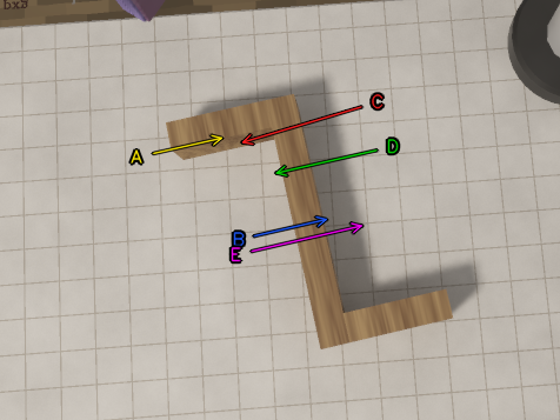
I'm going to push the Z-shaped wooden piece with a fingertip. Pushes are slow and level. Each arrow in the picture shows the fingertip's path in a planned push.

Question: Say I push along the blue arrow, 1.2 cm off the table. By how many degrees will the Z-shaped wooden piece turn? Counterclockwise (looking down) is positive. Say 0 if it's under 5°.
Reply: 0
